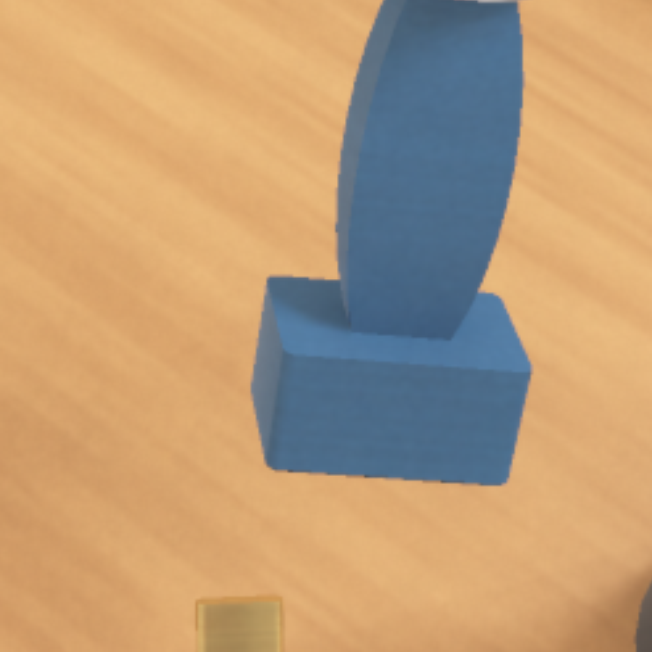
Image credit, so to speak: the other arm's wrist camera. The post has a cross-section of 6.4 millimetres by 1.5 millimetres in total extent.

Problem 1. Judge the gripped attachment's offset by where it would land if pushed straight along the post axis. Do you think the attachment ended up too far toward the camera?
No
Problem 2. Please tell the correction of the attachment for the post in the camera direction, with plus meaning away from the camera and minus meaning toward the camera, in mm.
-4.1 mm
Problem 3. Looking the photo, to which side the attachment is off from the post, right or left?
Right
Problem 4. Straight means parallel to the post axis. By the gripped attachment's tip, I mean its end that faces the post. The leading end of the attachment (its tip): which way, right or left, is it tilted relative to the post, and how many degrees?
Left, 9°
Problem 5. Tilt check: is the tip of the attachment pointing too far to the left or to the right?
left
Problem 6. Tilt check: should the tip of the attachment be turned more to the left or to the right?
right
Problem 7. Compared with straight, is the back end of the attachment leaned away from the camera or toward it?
Toward the camera
